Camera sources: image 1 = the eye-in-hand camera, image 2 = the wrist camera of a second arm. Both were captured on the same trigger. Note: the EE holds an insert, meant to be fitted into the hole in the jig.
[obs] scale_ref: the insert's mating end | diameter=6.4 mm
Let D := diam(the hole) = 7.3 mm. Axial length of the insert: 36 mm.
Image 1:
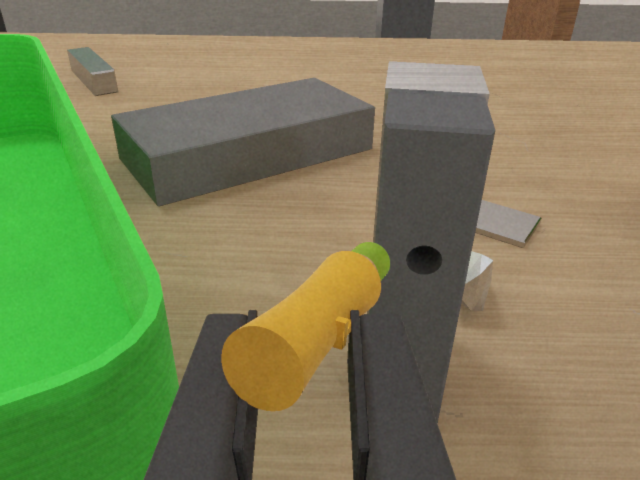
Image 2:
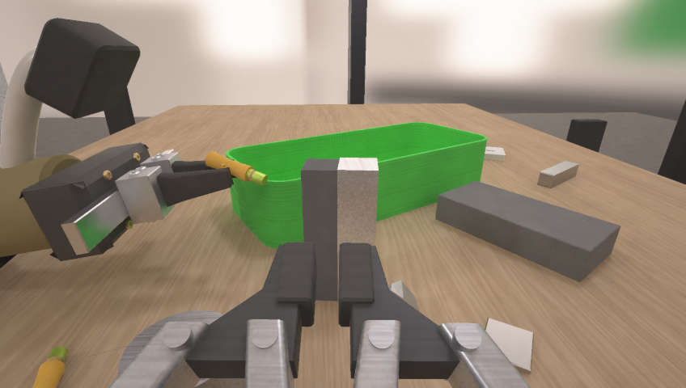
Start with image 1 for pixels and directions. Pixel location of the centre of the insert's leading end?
(370, 261)
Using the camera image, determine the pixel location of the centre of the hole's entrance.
(424, 260)
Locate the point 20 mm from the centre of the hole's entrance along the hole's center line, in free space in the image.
(425, 325)
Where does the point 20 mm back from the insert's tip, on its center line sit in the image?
(322, 309)
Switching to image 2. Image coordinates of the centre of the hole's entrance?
(305, 214)
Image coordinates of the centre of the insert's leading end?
(264, 180)
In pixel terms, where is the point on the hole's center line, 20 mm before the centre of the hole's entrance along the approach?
(269, 213)
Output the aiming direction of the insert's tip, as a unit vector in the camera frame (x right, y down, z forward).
[0.92, 0.36, -0.18]
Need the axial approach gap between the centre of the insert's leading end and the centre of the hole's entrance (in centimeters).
2.4
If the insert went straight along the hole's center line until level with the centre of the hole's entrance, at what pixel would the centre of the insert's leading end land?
(307, 181)
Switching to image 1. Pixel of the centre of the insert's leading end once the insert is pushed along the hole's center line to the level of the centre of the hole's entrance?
(379, 189)
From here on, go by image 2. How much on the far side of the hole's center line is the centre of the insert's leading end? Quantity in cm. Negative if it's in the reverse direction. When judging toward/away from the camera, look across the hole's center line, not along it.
0.3
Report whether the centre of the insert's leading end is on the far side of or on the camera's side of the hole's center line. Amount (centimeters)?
0.3 cm to the far side
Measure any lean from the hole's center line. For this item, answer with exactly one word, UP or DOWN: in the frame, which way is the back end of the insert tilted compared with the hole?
UP
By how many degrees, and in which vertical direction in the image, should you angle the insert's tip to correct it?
20° up
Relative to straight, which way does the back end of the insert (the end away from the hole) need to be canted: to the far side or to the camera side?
Camera side
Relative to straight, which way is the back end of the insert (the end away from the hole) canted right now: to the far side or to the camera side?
Far side
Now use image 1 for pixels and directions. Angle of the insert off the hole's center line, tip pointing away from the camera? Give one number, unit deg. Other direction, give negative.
16
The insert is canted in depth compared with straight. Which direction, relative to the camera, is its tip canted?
Away from the camera
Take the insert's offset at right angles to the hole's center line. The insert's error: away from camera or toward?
Toward the camera.
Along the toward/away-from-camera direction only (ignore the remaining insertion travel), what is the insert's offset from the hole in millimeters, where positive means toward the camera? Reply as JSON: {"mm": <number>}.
{"mm": 16}
